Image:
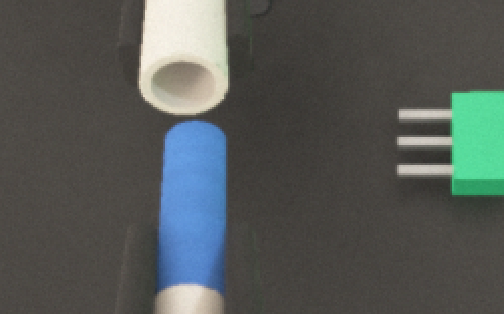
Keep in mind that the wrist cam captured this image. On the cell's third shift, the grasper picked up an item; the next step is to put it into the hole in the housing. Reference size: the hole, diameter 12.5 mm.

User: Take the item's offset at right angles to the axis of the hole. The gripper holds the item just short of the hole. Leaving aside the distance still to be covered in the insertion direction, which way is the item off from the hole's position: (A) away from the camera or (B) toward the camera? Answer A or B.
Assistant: B
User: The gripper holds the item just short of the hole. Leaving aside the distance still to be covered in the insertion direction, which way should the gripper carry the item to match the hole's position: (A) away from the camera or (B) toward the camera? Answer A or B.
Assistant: A
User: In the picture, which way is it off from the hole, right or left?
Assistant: right
